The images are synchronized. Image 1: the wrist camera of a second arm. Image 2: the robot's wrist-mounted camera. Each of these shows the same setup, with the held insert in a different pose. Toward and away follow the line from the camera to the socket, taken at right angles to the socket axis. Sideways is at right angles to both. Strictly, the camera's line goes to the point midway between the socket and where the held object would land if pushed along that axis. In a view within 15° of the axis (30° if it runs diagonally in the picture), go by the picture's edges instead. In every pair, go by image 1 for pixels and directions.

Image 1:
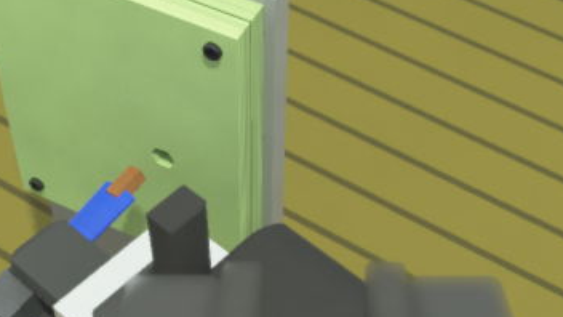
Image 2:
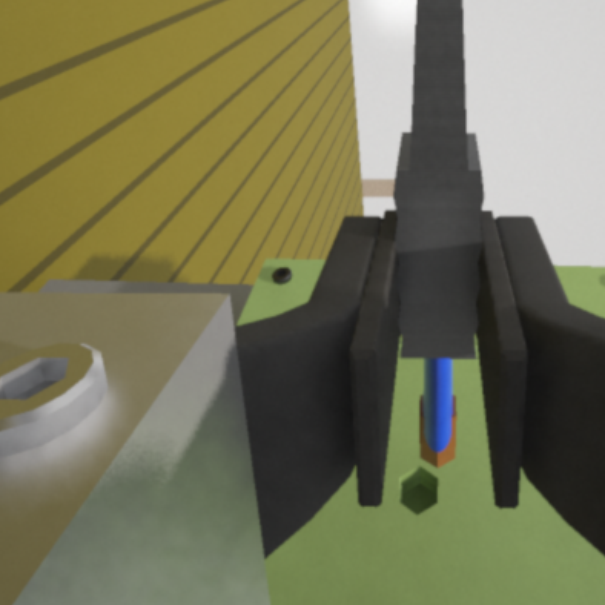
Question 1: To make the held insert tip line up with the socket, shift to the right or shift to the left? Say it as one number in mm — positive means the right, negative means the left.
+2.5
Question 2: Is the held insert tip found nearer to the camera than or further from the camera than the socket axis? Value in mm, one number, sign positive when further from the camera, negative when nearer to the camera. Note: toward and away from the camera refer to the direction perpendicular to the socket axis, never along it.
-1.9
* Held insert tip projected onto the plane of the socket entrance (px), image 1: (156, 148)

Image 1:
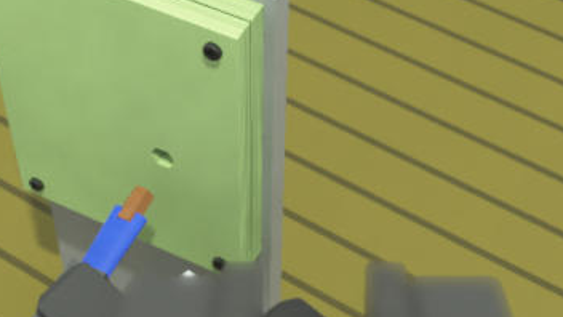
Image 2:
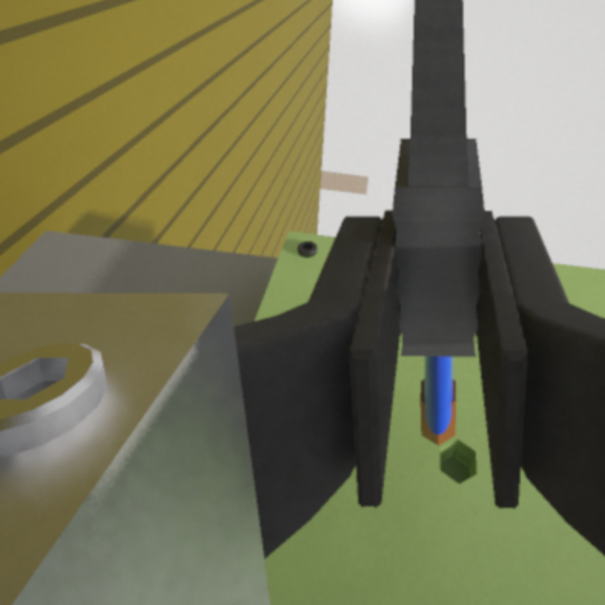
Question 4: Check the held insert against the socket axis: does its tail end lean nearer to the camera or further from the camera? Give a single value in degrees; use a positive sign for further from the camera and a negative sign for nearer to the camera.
+8
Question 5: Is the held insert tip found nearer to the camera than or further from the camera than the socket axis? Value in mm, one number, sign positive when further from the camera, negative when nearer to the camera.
+4.2
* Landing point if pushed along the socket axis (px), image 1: (161, 169)

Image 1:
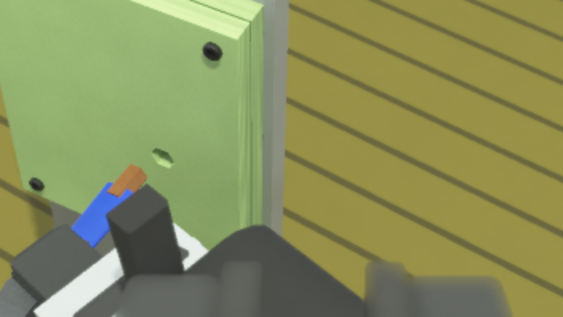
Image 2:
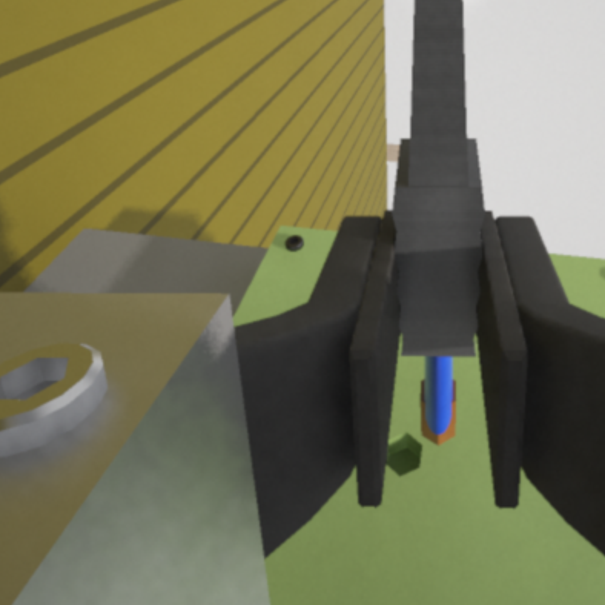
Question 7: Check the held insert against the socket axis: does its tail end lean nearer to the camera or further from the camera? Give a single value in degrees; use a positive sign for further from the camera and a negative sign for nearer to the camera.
+3
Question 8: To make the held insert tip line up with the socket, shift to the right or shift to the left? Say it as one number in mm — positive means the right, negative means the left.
+2.5
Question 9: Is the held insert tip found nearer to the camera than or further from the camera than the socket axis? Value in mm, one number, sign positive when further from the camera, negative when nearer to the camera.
-4.7
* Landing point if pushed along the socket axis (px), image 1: (160, 142)
